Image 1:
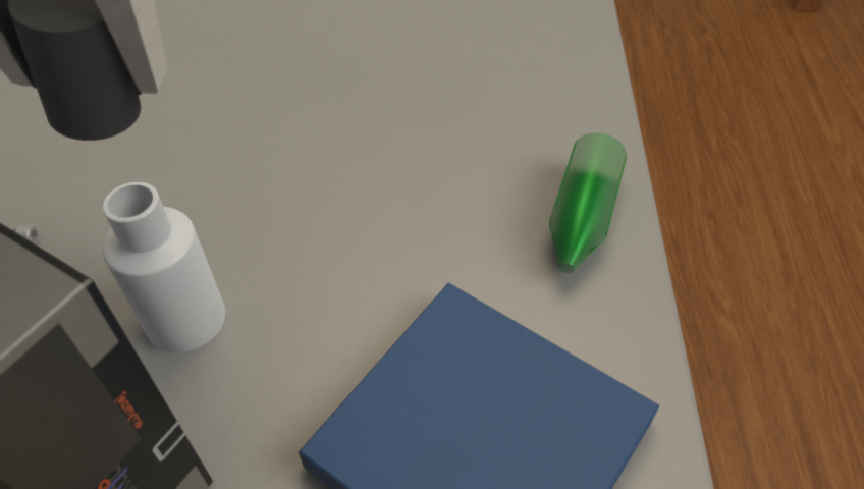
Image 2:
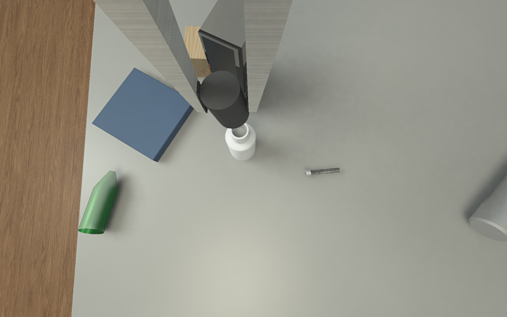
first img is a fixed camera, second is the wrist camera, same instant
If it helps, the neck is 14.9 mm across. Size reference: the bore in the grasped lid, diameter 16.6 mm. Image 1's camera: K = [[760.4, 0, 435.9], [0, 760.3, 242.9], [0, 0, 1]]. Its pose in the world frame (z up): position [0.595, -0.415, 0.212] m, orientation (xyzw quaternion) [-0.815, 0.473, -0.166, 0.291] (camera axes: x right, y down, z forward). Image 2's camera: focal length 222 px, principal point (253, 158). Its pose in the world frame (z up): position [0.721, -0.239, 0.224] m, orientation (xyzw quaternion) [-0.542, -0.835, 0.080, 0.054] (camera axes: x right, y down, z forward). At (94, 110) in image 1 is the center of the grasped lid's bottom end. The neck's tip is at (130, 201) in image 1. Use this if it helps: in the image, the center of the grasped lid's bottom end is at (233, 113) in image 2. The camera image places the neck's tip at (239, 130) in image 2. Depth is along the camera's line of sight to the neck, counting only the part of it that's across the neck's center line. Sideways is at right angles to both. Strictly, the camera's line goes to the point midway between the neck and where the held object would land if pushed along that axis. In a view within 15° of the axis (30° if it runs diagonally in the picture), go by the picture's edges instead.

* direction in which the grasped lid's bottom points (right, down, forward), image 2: [0.13, 0.18, 0.97]
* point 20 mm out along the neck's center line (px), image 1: (105, 147)
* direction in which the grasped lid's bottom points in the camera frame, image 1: [-0.13, 0.62, 0.77]

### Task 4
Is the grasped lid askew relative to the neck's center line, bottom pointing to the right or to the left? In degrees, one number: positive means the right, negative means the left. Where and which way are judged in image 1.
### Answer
-7

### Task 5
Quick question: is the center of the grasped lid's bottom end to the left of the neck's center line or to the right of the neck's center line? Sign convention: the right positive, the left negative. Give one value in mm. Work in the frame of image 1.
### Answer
1.4

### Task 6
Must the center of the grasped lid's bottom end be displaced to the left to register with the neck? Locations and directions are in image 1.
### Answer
yes
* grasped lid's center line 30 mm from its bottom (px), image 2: (219, 90)
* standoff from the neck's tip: 32.8 mm

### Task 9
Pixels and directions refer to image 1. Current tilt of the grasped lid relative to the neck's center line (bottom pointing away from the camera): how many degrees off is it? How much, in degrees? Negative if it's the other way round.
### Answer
4
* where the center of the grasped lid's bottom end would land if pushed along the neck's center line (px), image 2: (236, 129)
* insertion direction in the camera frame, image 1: [0.00, 0.63, 0.78]
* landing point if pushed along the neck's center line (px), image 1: (137, 202)
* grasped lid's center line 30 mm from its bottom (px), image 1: (64, 2)
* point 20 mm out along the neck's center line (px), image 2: (237, 120)

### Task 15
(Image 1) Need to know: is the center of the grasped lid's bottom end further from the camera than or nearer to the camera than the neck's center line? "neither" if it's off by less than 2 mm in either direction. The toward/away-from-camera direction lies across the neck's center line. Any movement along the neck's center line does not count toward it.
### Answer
neither

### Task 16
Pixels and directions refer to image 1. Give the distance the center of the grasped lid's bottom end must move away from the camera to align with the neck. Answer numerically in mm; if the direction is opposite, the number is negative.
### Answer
1.5

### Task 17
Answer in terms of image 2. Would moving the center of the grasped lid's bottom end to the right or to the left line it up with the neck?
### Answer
right

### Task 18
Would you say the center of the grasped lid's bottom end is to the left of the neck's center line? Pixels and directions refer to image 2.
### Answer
yes
